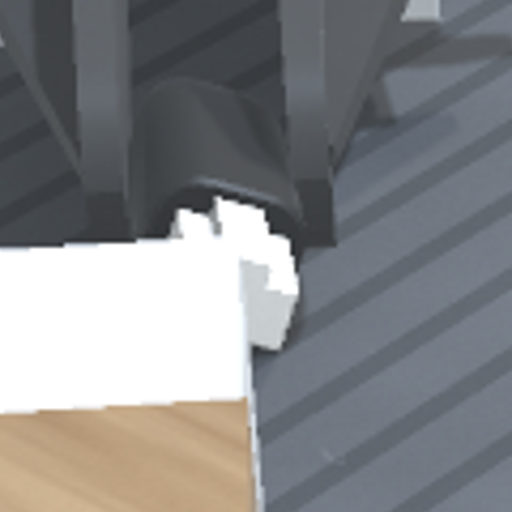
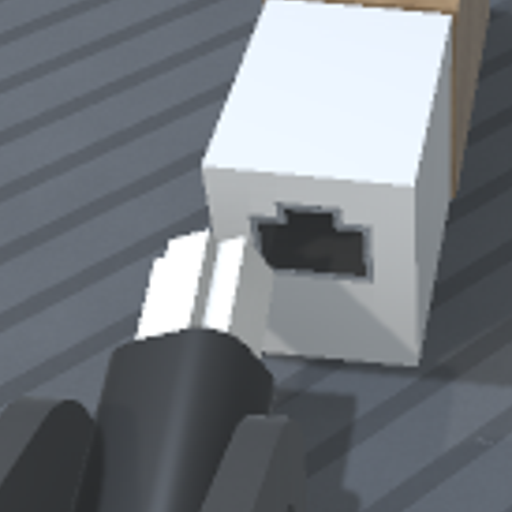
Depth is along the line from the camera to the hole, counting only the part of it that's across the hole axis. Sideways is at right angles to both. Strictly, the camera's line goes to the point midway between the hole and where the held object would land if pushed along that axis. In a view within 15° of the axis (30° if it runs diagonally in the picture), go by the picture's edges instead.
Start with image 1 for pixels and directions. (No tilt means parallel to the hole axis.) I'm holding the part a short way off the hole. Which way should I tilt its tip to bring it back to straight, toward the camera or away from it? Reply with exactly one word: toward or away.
away

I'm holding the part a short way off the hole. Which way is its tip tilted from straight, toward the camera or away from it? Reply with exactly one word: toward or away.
toward

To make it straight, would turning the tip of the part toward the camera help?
No

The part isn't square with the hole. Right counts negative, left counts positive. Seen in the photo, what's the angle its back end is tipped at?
4°

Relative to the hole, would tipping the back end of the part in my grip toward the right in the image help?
Yes

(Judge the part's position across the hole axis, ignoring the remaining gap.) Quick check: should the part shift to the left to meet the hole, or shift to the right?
It should shift to the left.

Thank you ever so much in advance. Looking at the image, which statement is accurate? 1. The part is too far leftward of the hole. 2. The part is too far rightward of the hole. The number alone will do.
2

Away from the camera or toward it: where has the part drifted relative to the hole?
Toward it
